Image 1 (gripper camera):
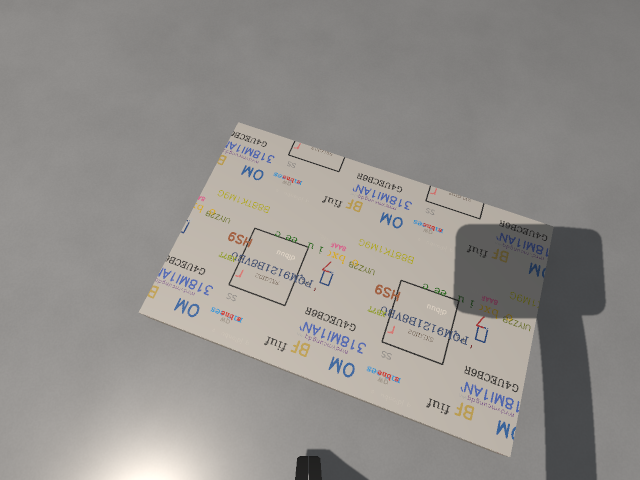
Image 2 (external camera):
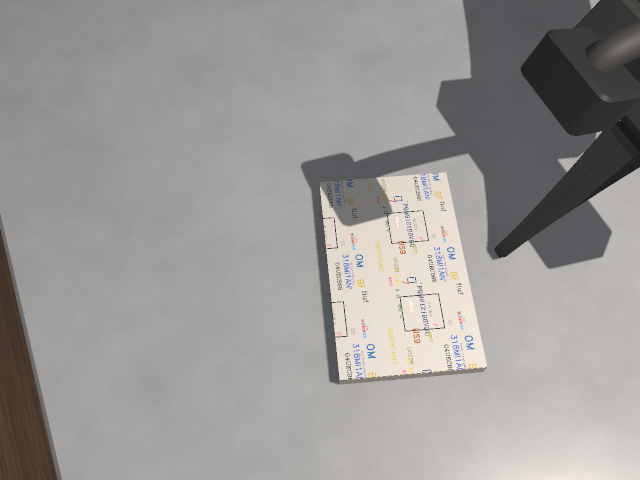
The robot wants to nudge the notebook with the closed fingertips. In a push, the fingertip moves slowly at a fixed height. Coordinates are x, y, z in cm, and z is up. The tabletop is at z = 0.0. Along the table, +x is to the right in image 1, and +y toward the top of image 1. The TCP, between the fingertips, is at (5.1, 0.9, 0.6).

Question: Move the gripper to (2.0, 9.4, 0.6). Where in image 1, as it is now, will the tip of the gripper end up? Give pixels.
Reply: (239, 242)

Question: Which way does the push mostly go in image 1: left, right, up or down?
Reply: up

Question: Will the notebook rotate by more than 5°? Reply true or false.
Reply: true

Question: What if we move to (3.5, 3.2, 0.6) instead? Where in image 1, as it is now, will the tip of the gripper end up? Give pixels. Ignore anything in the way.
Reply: (265, 394)
